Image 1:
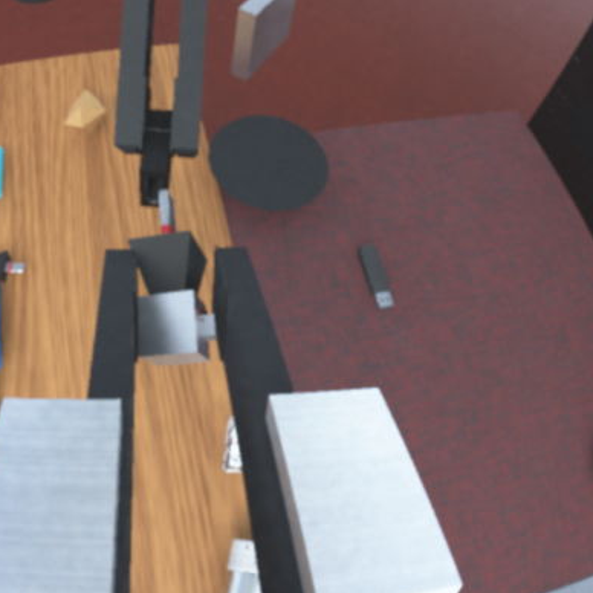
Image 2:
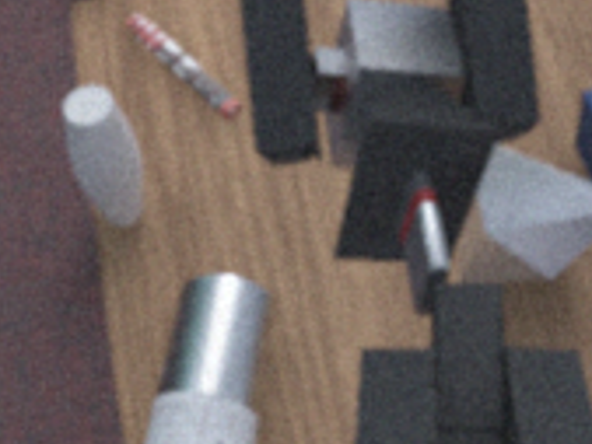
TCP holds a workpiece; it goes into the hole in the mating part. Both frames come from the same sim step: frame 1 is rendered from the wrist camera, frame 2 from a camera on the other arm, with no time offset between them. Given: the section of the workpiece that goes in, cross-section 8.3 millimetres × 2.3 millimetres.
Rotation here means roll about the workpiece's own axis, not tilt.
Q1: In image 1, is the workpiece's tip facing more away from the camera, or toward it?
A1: away
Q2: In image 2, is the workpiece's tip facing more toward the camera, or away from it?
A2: toward
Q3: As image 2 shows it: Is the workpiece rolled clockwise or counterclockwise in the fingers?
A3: clockwise
